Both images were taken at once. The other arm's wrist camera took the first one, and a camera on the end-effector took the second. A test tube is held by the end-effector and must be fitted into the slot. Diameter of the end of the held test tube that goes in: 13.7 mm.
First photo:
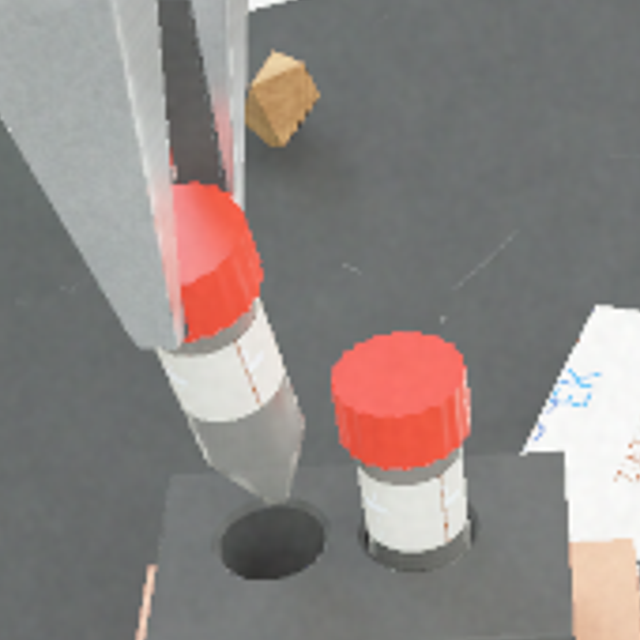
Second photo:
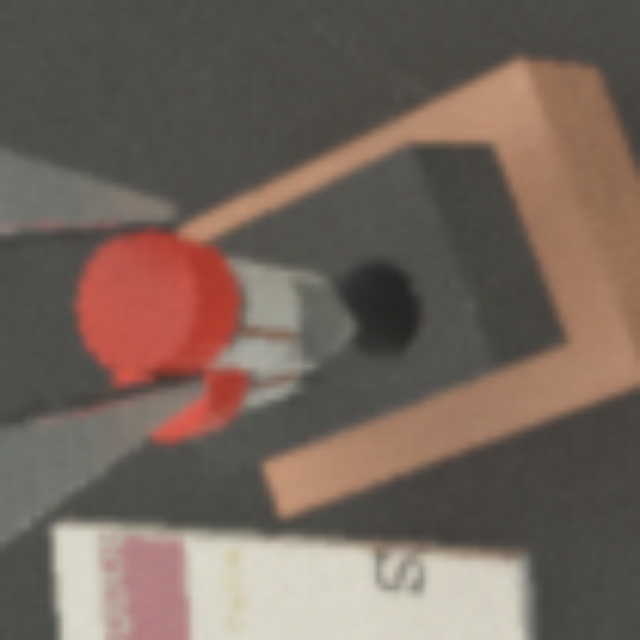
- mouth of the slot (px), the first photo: (271, 537)
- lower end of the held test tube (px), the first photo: (277, 494)
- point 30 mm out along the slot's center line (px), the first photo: (233, 363)
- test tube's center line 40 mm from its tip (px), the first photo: (190, 282)
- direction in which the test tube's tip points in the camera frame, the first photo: [0.20, 0.53, 0.82]
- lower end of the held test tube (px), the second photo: (345, 327)
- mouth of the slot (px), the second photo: (375, 310)
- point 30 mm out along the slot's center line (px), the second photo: (257, 335)
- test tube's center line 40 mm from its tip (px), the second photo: (176, 306)
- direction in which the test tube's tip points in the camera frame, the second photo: [0.36, 0.10, 0.93]
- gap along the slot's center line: 6.7 mm
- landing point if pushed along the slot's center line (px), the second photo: (369, 322)
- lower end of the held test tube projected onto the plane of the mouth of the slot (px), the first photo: (284, 530)

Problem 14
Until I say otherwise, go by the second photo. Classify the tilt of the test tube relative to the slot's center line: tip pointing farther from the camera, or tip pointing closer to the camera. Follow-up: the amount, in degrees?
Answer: farther, 4°

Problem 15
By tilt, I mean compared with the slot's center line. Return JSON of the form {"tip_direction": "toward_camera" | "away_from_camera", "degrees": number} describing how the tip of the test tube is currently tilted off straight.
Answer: {"tip_direction": "away_from_camera", "degrees": 4}

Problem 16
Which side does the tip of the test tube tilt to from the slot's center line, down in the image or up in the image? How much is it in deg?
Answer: down, 10°

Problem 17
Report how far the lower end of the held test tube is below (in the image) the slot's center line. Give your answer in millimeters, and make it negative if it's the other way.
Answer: 1.6

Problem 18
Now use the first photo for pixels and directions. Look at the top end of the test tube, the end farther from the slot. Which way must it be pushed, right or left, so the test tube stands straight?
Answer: Right
